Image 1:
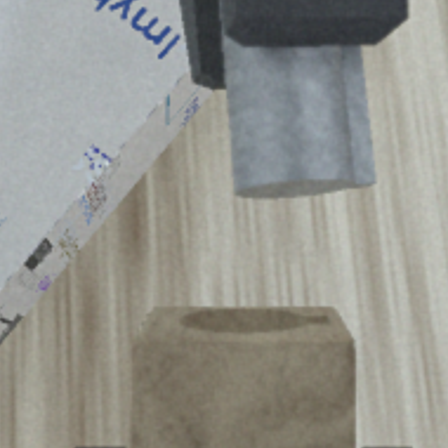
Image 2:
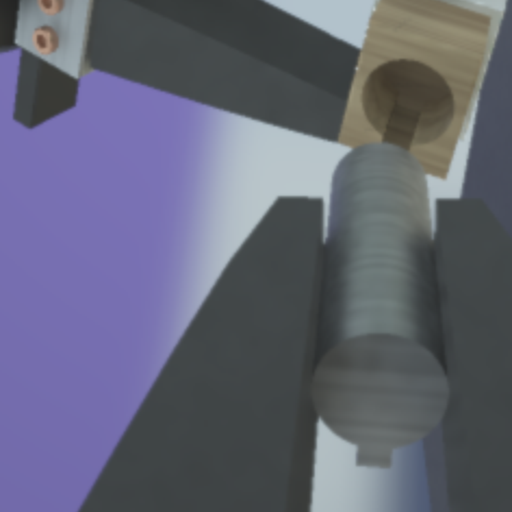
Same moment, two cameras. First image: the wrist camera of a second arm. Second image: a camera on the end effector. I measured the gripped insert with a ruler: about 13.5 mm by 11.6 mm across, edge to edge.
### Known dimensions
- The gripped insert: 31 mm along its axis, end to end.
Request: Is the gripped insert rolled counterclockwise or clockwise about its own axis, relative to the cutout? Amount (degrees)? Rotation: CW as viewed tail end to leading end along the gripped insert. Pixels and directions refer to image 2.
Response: Counterclockwise, 10 degrees
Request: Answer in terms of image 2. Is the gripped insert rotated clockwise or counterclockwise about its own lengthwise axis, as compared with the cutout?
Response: Counterclockwise
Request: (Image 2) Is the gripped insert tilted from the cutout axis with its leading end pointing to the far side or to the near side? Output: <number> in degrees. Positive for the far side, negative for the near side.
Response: 5
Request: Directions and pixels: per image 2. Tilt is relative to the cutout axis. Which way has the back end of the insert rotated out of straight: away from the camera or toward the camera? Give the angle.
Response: Toward the camera, 5°
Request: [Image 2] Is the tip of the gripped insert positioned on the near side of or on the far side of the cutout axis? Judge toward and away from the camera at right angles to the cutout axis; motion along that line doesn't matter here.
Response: Far side
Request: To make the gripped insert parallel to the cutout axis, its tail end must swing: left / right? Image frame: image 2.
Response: Left
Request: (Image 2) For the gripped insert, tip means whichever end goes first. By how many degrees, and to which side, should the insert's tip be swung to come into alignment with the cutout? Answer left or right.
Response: 11 degrees, right
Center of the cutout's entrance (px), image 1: (243, 319)
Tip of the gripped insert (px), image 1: (294, 189)
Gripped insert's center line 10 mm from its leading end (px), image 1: (285, 88)
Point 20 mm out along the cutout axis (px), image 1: (243, 108)
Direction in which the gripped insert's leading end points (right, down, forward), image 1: [0.08, 0.97, -0.24]
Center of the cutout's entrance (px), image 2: (407, 102)
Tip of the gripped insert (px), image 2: (379, 186)
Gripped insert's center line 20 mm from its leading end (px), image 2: (379, 302)
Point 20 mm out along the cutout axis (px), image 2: (377, 190)
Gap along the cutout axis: 12 mm
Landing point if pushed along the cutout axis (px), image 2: (397, 133)
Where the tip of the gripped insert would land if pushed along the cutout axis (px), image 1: (295, 320)
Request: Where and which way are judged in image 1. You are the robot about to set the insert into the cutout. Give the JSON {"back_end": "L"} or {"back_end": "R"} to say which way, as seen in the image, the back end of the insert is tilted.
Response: {"back_end": "L"}
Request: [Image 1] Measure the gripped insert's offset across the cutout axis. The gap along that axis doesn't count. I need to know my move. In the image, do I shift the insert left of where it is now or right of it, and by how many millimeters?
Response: Left of it, 5 mm
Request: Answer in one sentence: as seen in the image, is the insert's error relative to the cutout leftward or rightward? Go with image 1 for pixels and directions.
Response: Its error is rightward.
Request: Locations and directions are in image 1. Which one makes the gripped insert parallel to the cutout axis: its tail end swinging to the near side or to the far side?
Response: Near side
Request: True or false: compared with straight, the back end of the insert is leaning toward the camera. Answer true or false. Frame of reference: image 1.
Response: false
